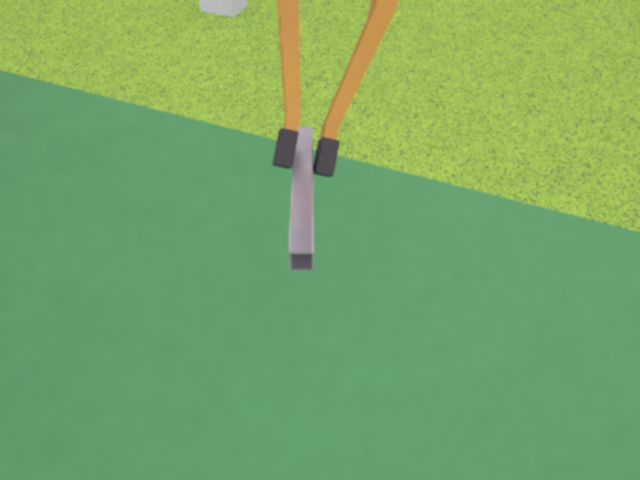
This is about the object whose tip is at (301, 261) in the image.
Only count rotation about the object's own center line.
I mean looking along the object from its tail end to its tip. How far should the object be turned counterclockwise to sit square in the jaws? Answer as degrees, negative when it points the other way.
15
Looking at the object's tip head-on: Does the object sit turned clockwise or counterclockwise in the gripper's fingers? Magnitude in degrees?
Counterclockwise, 15 degrees
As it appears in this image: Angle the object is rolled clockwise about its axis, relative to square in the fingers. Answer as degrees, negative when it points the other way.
-15
